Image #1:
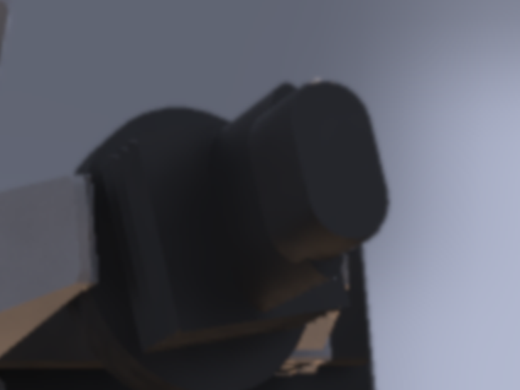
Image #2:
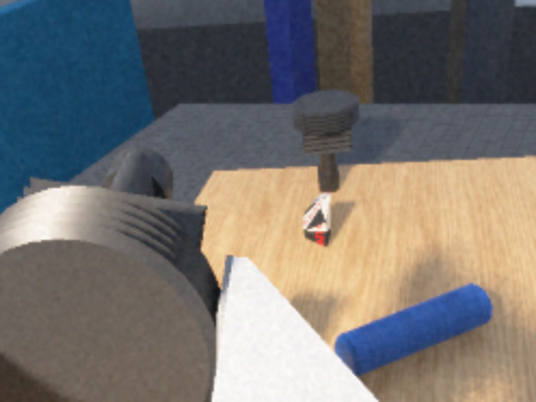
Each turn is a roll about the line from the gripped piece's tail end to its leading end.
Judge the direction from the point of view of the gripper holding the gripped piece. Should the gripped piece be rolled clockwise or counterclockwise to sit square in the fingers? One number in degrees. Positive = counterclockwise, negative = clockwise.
8
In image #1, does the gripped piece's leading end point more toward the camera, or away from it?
Toward
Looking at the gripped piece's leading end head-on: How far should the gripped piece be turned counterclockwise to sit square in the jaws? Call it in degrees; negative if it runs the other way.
-8
